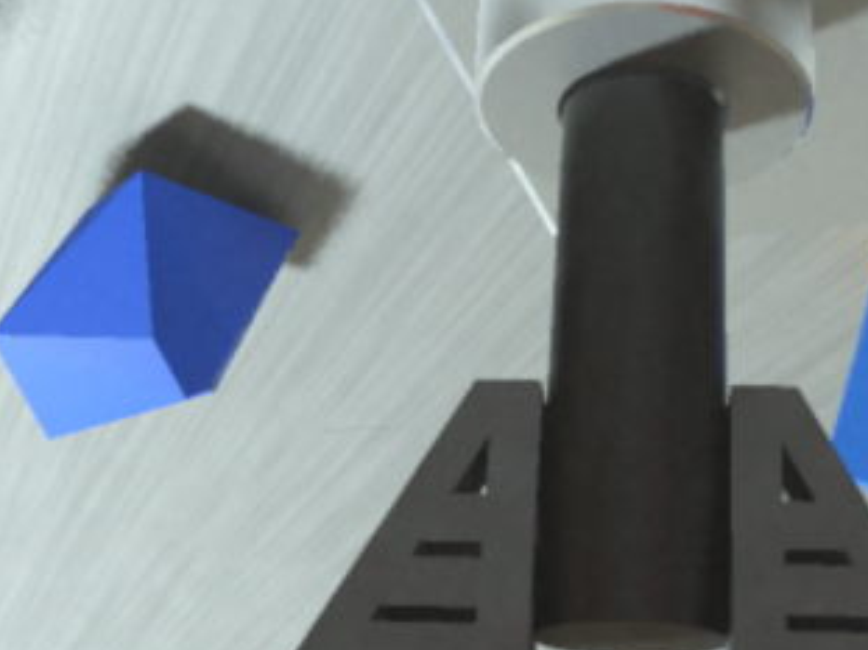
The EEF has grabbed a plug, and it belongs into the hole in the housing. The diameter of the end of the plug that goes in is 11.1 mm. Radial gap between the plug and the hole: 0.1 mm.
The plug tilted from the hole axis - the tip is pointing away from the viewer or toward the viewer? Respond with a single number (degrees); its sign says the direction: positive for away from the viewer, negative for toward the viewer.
-6
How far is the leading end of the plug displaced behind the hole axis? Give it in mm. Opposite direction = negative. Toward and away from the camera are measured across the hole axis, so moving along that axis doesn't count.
-1
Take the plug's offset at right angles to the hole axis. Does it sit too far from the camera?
No.
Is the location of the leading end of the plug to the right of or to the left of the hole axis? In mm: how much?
0 mm
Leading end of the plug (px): (643, 116)
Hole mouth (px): (643, 114)
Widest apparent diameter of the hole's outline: 172 px
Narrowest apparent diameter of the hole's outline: 99 px
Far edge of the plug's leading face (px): (642, 153)
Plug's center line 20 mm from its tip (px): (636, 408)
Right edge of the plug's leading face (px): (724, 117)
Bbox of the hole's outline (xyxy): [557, 62, 729, 161]
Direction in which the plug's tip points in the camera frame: [0.03, -0.97, 0.25]
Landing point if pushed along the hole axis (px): (643, 107)
